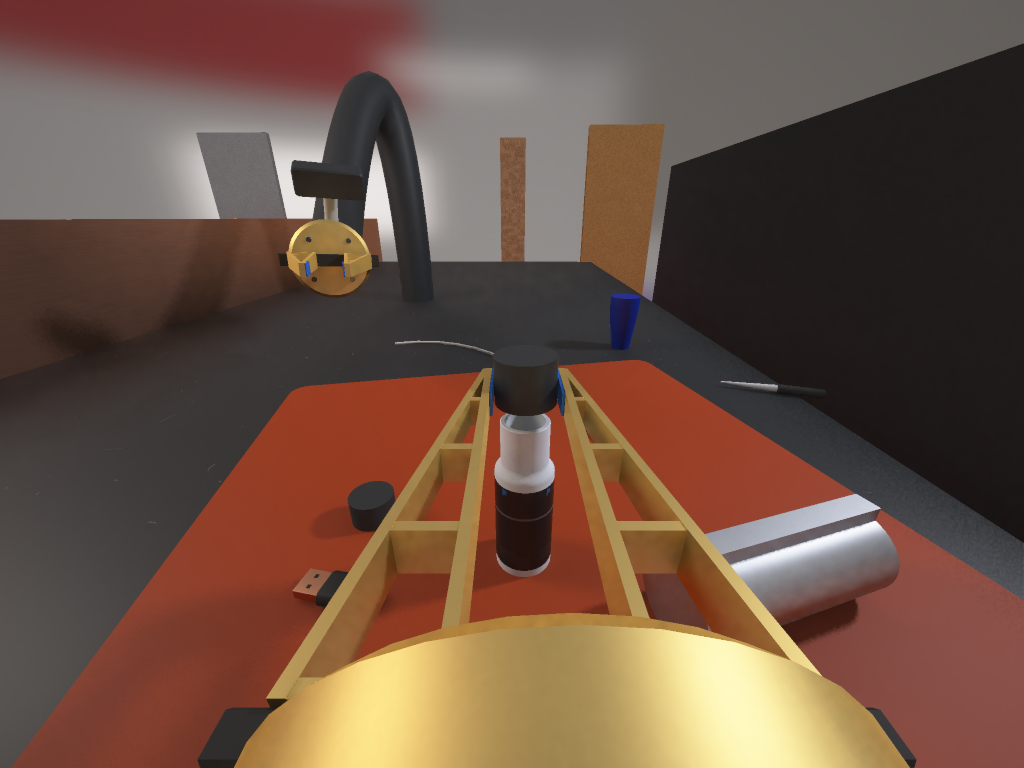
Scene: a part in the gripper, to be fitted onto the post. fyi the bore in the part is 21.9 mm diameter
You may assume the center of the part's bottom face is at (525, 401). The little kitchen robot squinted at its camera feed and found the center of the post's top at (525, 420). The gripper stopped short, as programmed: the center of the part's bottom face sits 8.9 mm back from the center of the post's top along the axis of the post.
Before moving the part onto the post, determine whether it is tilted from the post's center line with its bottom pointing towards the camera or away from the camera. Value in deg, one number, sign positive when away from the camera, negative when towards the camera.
0
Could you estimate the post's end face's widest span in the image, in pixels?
49
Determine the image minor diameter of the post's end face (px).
24
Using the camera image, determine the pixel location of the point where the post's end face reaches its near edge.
(525, 432)
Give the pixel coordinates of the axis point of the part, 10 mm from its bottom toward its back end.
(525, 378)
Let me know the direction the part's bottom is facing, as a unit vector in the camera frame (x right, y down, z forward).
[0.02, 0.92, 0.40]
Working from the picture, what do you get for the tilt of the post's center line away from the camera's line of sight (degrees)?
61
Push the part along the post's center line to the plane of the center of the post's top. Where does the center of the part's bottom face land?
(525, 421)
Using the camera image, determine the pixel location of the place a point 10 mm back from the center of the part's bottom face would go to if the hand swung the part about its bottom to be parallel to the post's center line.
(526, 378)
